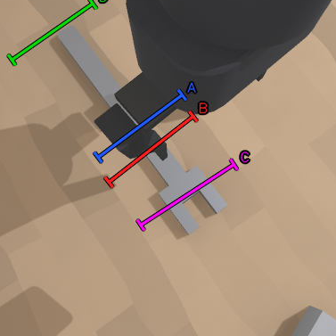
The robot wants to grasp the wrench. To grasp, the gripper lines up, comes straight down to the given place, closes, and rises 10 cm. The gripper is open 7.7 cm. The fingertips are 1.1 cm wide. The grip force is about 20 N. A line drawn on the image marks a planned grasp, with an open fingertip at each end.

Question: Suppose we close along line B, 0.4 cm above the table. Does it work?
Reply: Yes.
